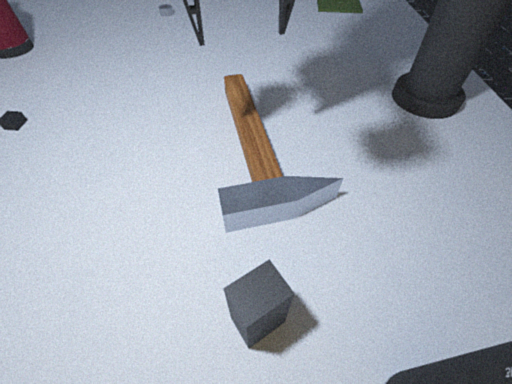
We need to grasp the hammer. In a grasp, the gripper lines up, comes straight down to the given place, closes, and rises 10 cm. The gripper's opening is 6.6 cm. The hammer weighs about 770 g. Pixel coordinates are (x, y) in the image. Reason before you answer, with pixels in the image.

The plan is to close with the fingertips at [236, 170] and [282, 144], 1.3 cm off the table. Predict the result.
Way in: clear.
The fingers overlap it by 1.0 cm from their tips.
Width at the pads: 3.4 cm
Once gripped, the pads press on it about 25° from head-on.
Weight: about 770 g
Center of mass: [268, 192], 5.1 cm horizontally from the middle of where it's gripped
That's more twist than the pads can resist.
Answer: It swings in the fingers, since they grip too far from its center of mass.
